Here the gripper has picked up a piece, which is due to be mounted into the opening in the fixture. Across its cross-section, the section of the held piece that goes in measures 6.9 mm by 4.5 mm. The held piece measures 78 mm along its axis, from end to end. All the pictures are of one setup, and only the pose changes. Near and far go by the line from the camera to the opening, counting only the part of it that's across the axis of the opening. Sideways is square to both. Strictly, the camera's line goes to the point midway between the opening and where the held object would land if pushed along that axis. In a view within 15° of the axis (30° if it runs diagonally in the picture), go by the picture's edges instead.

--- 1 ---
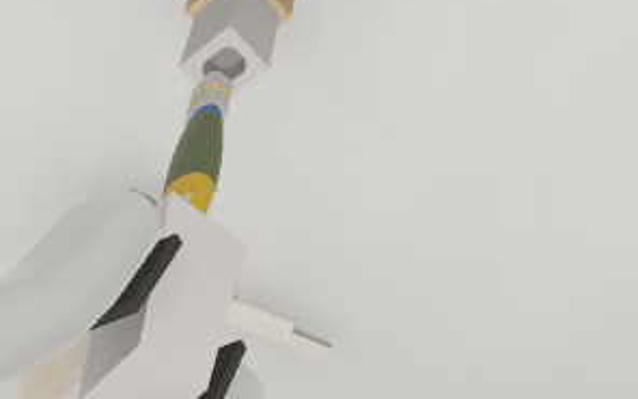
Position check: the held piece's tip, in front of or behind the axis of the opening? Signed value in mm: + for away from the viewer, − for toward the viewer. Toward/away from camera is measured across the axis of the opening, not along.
-1.1
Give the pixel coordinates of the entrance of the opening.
(224, 67)
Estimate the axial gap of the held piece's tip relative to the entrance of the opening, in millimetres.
11.6 mm

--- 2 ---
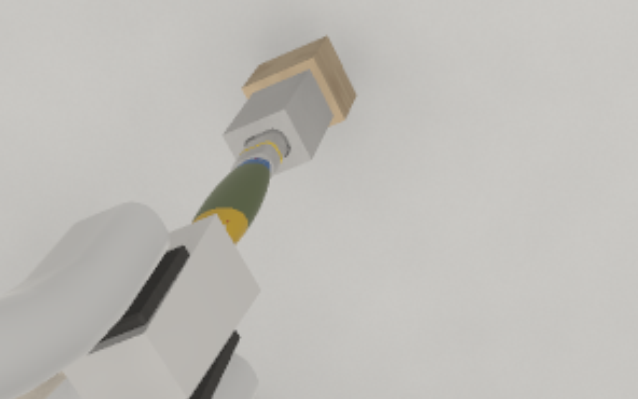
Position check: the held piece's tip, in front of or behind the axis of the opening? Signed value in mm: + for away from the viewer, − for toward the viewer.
0.0
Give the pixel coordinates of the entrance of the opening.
(267, 147)
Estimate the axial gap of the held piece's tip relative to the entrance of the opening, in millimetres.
0.2 mm

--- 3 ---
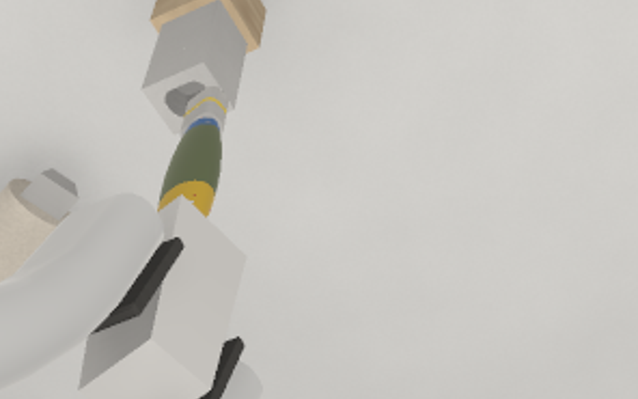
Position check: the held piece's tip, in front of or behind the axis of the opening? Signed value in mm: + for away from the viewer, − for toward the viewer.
-3.1
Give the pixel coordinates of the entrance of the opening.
(188, 99)
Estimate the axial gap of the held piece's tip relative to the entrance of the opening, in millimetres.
4.7 mm
